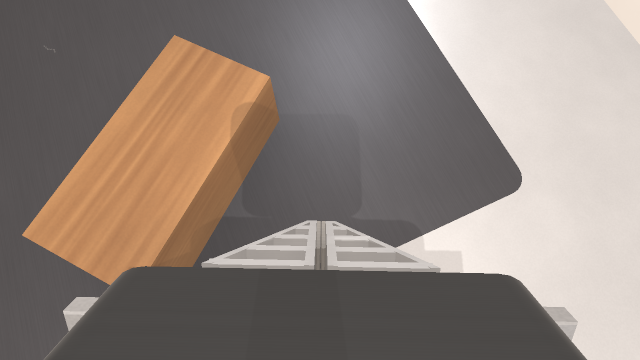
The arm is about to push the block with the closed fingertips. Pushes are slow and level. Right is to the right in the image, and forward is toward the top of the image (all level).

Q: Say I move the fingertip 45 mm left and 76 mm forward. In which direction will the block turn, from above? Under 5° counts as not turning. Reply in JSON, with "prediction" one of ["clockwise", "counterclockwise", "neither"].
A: {"prediction": "counterclockwise"}

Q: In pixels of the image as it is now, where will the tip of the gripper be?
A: (218, 64)

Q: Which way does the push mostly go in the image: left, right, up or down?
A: up

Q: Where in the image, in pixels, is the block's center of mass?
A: (174, 166)

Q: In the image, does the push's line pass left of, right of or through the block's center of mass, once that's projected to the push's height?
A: Right of it

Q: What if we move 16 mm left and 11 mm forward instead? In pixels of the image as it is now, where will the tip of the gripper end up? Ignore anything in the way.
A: (279, 207)
